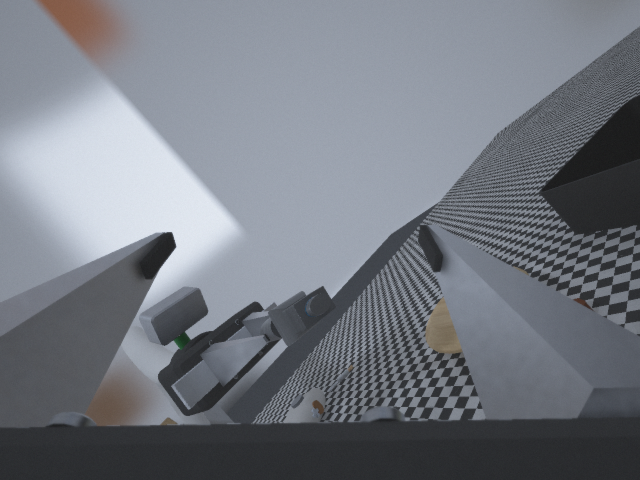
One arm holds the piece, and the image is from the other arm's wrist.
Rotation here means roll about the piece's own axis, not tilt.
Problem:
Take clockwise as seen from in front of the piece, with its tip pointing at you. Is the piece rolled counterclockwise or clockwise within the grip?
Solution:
clockwise
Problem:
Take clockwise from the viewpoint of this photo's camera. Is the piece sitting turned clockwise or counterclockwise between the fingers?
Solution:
clockwise
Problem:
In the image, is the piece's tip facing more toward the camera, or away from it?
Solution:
toward
